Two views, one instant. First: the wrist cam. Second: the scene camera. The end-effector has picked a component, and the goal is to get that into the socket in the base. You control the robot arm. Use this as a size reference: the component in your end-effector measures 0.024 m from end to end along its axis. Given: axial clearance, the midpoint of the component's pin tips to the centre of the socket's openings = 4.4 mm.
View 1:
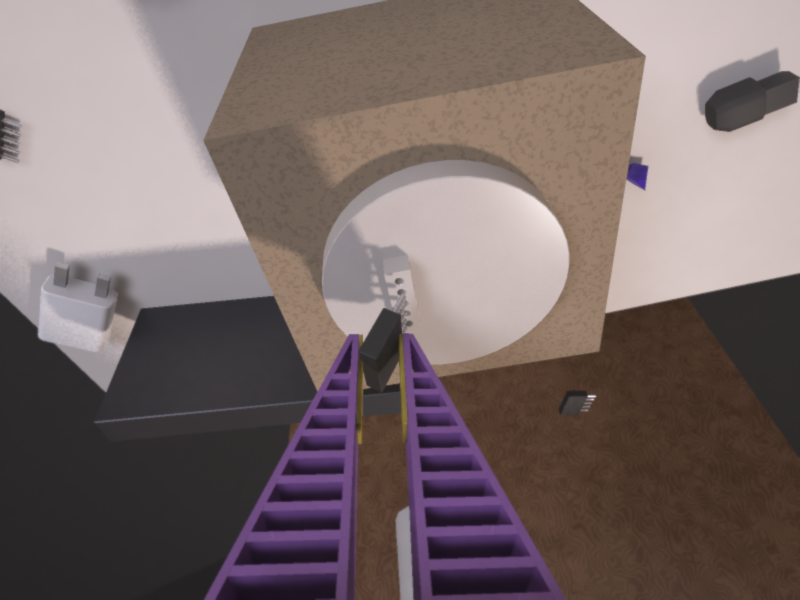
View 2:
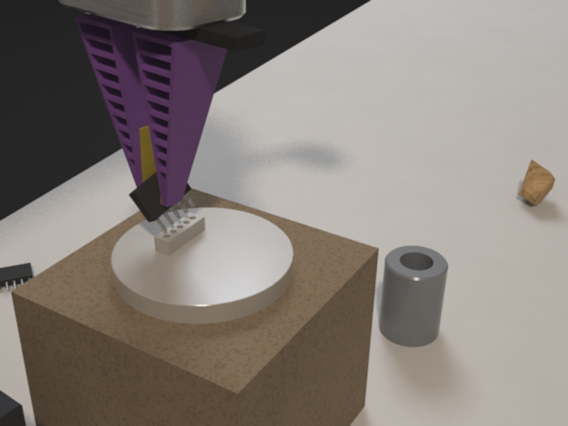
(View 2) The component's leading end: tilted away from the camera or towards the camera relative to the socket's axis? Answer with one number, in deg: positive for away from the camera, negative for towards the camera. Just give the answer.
-14
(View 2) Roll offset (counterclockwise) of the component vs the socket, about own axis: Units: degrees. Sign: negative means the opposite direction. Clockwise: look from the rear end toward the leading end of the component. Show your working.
Across its leading end, its midline runs from (164, 232) to (194, 204)
Matched to the socket, that would run from (166, 231) to (192, 205)
So it's rolled about 10° clockwise
Answer: -10
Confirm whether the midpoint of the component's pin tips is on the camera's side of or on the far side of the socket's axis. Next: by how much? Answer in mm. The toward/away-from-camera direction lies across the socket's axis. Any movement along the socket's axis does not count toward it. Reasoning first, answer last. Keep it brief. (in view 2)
View 2: leading end at (179, 218), socket at (179, 226)
View 1: leading end at (404, 312), socket at (403, 303)
Let g be the gap along the axis, d the offset away from view 2's camera, and s the offset to the right in view 2
s ≈ 0.1 mm
In view 2 it looks 4.0 mm out along the axis: 0.86 g + 0.51 d = 4.0
In view 1 it looks 2.9 mm out along the axis: 0.69 g - 0.52 d - 0.5 s = 2.9
Solving: g = 4.5 mm, d = 0.3 mm
Answer: Far side, 0.3 mm
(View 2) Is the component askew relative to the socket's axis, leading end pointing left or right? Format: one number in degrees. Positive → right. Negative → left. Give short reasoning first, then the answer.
Leading end at (179, 218)
20 mm back along its center line: (155, 185)
If it were straight, that would be at (177, 181)
The difference has a component of 22.0 px left
At about 2.13 px/mm, that's 22.0 / 2.13 = 10.3 mm
Its rear end leans asin(10.3 / 20) = 31° that way, so its leading end points right
Answer: +31
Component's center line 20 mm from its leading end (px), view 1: (377, 361)
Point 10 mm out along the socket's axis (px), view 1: (406, 324)
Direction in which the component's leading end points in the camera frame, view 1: [0.44, -0.77, 0.46]
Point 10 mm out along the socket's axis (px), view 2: (178, 208)
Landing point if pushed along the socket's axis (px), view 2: (180, 226)
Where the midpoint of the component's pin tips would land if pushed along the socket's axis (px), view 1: (403, 303)
